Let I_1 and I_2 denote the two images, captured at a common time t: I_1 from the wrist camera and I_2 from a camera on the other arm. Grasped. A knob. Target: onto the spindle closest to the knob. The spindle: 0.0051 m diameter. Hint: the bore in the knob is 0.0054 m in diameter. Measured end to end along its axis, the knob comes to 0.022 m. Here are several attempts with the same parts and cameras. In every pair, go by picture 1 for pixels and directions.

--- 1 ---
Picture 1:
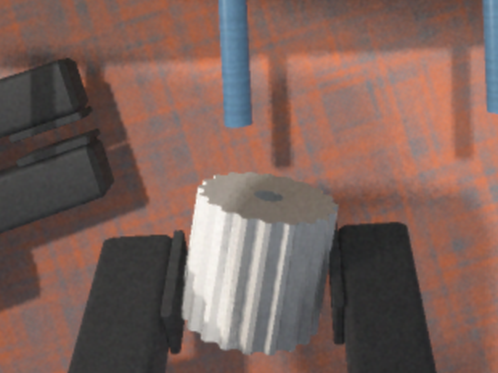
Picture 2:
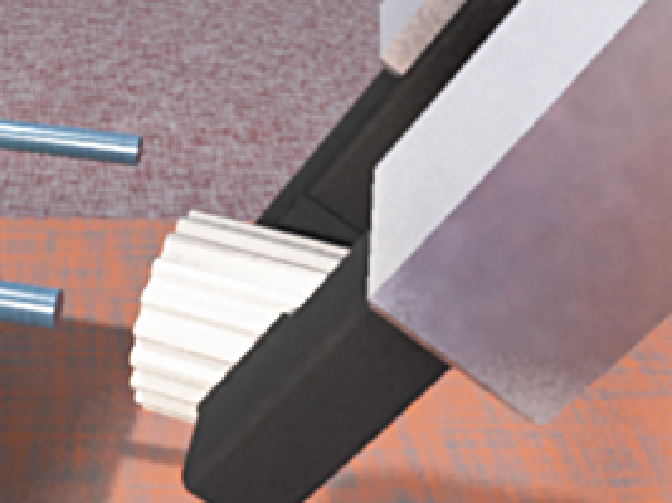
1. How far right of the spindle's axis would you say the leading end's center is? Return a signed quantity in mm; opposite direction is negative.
5
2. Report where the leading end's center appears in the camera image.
[268, 195]
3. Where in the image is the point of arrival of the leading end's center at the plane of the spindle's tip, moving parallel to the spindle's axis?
[265, 121]

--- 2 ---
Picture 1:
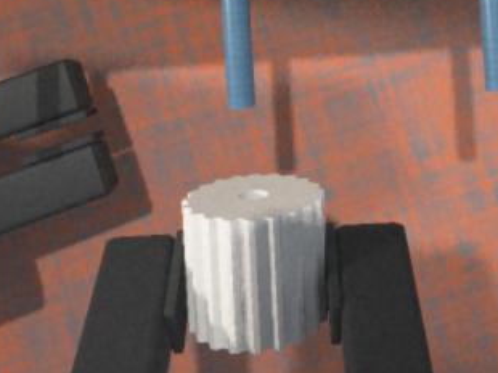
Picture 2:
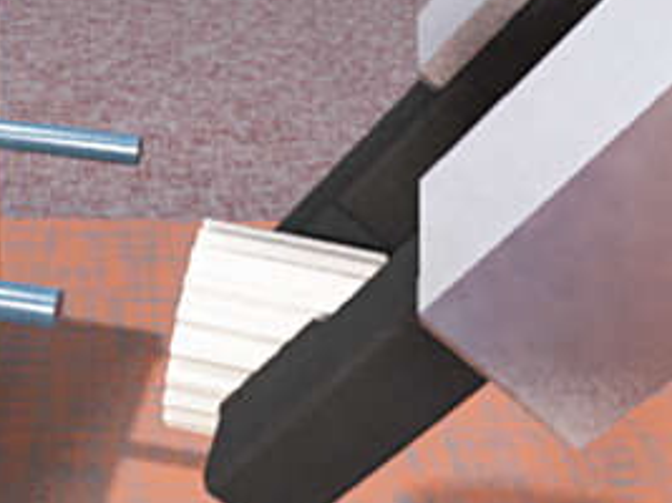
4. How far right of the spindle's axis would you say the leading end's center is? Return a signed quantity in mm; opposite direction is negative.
1
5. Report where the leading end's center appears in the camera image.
[253, 194]
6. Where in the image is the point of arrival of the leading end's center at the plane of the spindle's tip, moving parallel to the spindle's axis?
[248, 106]
